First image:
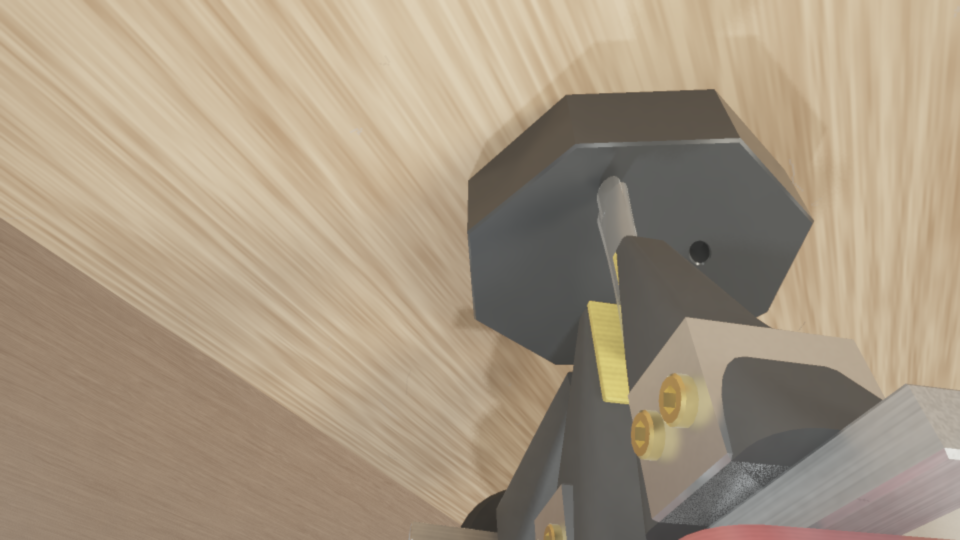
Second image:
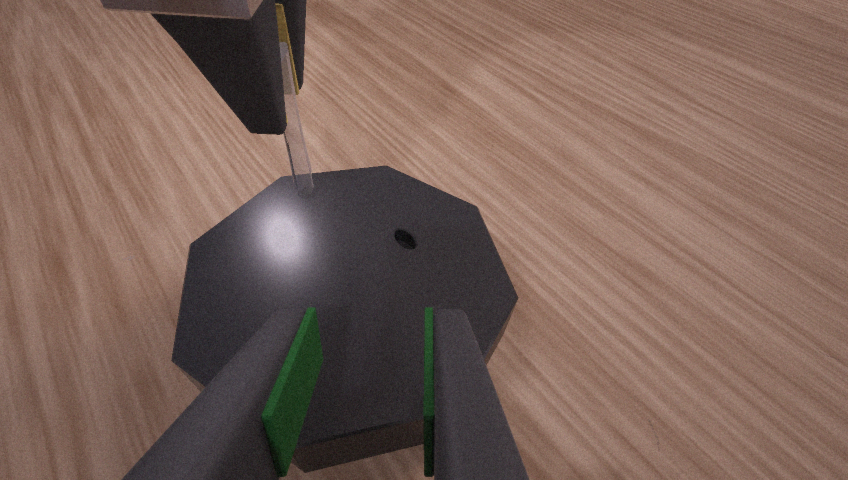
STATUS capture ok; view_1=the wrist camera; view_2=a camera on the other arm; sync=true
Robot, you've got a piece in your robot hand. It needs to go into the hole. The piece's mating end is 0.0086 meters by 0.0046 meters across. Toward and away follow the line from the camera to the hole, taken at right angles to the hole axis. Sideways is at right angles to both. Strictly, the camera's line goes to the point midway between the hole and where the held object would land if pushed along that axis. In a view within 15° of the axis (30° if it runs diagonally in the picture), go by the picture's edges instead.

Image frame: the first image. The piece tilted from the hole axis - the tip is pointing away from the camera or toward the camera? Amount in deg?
0.0 degrees
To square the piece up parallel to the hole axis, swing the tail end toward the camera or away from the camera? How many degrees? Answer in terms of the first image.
0.0 degrees
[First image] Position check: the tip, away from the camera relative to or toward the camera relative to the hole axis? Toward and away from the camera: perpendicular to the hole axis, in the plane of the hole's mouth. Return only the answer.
Toward
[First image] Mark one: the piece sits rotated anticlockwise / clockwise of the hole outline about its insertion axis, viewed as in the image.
clockwise
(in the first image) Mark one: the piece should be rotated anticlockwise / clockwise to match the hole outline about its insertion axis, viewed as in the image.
anticlockwise
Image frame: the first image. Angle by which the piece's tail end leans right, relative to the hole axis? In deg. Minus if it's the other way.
0.0
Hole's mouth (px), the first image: [699, 253]
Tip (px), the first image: [608, 190]
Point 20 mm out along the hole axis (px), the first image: [721, 313]
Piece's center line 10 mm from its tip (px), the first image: [615, 219]
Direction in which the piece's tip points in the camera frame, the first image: [0.00, -0.73, 0.68]
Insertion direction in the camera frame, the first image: [0.00, -0.73, 0.68]
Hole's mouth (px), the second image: [405, 238]
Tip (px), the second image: [305, 189]
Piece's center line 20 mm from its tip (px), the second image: [293, 135]
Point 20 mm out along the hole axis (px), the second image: [406, 187]
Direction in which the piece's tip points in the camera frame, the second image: [-0.06, 0.64, 0.76]
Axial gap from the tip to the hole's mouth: 0.002 m
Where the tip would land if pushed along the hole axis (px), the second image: [306, 194]
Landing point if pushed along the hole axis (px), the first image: [606, 183]
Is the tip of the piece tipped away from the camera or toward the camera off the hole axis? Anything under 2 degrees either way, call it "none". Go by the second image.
none
